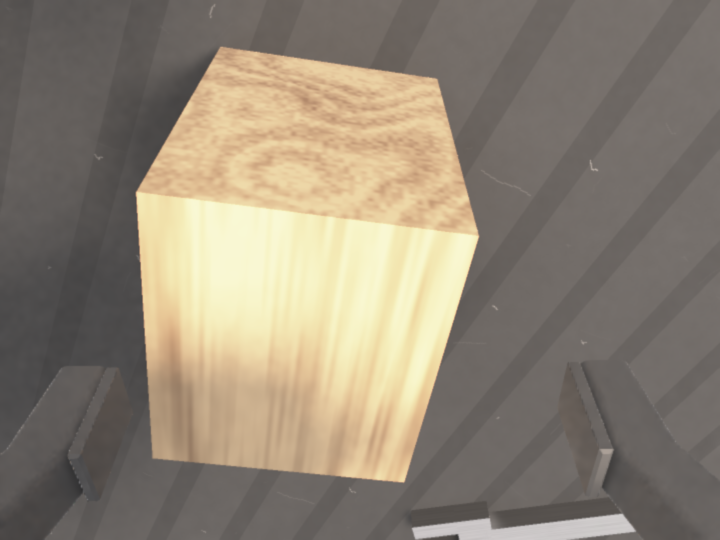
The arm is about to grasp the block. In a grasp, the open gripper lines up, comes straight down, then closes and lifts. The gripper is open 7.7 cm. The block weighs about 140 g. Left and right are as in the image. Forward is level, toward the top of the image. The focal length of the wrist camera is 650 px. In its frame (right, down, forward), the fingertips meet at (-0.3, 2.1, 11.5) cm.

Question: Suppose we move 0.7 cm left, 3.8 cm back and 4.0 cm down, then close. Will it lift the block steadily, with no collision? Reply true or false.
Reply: false

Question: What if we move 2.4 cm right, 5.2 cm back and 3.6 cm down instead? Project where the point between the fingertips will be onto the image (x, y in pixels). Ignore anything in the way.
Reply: (437, 425)

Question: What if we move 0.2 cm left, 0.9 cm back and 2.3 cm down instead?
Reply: (337, 338)
